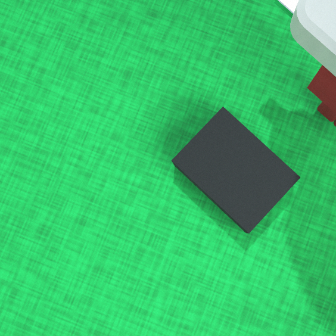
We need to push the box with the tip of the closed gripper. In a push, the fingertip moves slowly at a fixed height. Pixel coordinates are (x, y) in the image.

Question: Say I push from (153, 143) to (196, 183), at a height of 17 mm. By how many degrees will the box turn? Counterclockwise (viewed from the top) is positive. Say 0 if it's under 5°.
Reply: 27
